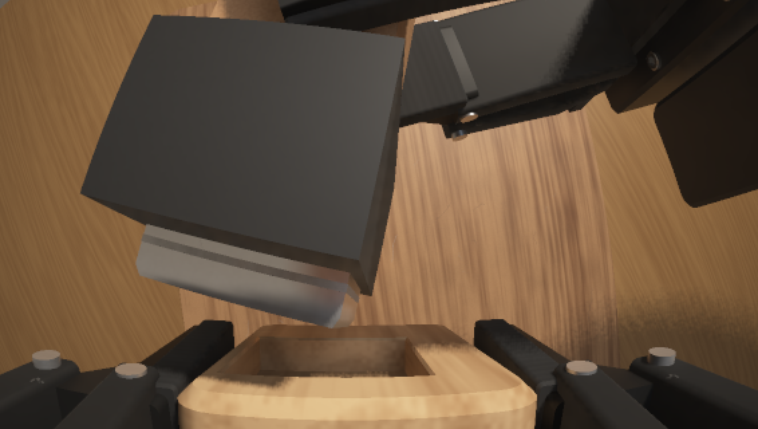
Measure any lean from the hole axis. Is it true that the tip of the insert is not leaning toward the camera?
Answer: No
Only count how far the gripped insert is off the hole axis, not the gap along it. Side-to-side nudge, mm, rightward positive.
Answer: 12.2 mm
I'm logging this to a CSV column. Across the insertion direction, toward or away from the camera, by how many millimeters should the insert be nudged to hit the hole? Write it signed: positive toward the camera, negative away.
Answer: -5.5
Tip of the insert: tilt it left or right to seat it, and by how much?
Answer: Right by 13°
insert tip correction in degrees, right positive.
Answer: 13
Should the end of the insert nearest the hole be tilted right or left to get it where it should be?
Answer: right
